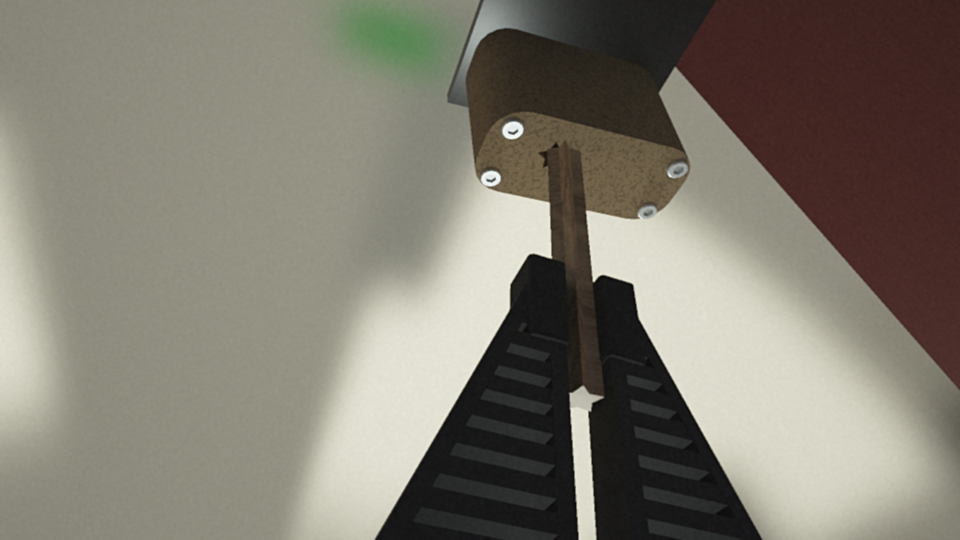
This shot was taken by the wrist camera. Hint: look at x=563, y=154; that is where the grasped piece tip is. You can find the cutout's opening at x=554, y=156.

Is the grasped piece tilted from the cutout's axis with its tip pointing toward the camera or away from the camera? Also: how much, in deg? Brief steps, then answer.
If it were straight, the grasped piece would be seen about 40° from end-on
It's seen about 36° from end-on
Its tail end leans 40 - 36 = 4° toward the camera, so its tip points away from the camera
=> away, 4°
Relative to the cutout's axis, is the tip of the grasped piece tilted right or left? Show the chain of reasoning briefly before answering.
Tip at x=563, y=154
50 mm back along its center line: x=572, y=294
If it were straight, that would be at x=600, y=300
The difference has a component of 25.5 px left
At about 4.73 px/mm, that's 25.5 / 4.73 = 5.4 mm
Its tail end leans asin(5.4 / 50) = 6° that way, so its tip points right
=> right
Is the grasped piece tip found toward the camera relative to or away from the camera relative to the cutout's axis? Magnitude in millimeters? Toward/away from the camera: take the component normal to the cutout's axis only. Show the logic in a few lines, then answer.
Tip at x=563, y=154, cutout at x=554, y=156
Gap along the axis ≈ 3.6 mm
Pushed straight in, it lands at x=561, y=146
Its miss has a component of 8.1 px toward the camera
Scale that way ≈ 2.86 px/mm
Offset = 8.1 / 2.86 = 2.8 mm
=> toward, 2.8 mm
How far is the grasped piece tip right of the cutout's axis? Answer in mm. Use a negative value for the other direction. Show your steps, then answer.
Tip at x=563, y=154, cutout at x=554, y=156
Gap along the axis ≈ 3.6 mm
Pushed straight in, it lands at x=561, y=146
Its miss has a component of 9.0 px right
Scale that way ≈ 3.73 px/mm
Offset = 9.0 / 3.73 = 2.4 mm
=> 2.4
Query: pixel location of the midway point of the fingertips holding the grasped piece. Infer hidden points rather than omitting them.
x=571, y=284
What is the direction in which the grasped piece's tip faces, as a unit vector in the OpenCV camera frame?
[0.05, -0.72, 0.69]
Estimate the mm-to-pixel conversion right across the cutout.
3.7
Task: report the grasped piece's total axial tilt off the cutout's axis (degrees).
8°
